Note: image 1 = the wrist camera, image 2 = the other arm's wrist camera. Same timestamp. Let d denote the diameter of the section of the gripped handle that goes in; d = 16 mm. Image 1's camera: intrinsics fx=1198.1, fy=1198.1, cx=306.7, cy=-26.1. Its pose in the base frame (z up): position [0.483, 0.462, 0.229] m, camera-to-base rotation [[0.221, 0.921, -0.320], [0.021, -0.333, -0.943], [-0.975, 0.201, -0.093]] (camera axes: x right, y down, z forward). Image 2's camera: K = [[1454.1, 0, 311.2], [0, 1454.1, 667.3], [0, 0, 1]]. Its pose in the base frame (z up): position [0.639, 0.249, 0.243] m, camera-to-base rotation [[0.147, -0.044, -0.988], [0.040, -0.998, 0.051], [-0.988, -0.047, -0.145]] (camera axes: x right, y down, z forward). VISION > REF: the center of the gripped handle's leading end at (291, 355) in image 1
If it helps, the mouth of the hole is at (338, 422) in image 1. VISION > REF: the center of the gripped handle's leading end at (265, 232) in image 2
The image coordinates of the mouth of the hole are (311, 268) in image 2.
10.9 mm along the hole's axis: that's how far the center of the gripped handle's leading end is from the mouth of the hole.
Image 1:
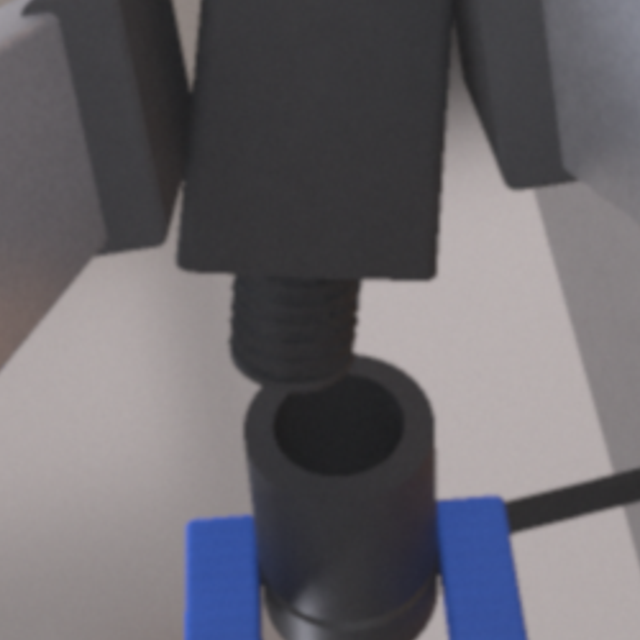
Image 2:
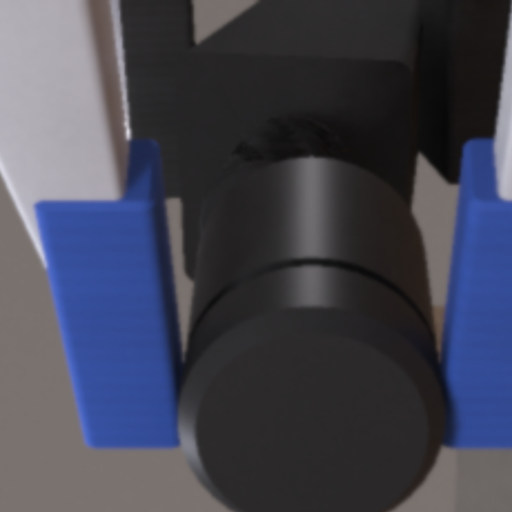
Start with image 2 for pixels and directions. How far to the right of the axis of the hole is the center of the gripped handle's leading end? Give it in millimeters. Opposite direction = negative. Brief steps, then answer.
Tip at (265, 232), hole at (311, 268)
Gap along the axis ≈ 10.9 mm
Pushed straight in, it lands at (262, 278)
Its miss has a component of 48.7 px to the left
Scale that way ≈ 9.33 px/mm
Offset = 48.7 / 9.33 = 5.2 mm
So: -5.2
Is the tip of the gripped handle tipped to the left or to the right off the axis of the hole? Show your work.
Tip at (265, 232)
50 mm back along its center line: (324, 115)
If it were straight, that would be at (273, 67)
The difference has a component of 52.4 px to the right
At about 7.17 px/mm, that's 52.4 / 7.17 = 7.3 mm
Its back end leans asin(7.3 / 50) = 8° that way, so its tip points to the left
So: Left
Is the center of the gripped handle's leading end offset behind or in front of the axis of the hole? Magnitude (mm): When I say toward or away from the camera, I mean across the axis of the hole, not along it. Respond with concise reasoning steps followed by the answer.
Image 2: tip at (265, 232), hole at (311, 268)
Image 1: tip at (291, 355), hole at (338, 422)
Let g be the gap along the axis, d the offset away from image 2's camera, and s the offset to the right in image 2
s ≈ -5.2 mm
In image 2 it looks 4.0 mm out along the axis: 0.46 g - 0.89 d - 0.03 s = 4.0
In image 1 it looks 8.2 mm out along the axis: 0.68 g + 0.73 d + 0.03 s = 8.2
Solving: g = 10.9 mm, d = 1.3 mm
So: Behind, 1.3 mm
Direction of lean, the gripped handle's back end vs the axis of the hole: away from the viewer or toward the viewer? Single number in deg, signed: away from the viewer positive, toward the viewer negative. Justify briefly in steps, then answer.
Tip at (265, 232)
50 mm back along its center line: (324, 115)
If it were straight, that would be at (273, 67)
The difference has a component of 44.0 px away from the viewer
At about 7.2 px/mm, that's 44.0 / 7.2 = 6.1 mm
Its back end leans asin(6.1 / 50) = 7° that way, so its tip points toward the viewer
So: 7
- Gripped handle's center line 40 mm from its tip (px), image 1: (315, 58)
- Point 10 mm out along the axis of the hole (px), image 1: (334, 363)
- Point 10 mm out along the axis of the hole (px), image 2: (311, 226)
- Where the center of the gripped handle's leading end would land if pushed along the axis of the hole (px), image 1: (297, 418)
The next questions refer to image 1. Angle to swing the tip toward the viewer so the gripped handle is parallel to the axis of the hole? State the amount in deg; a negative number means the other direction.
-7
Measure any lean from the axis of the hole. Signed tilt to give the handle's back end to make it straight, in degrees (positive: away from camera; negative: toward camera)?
-7°
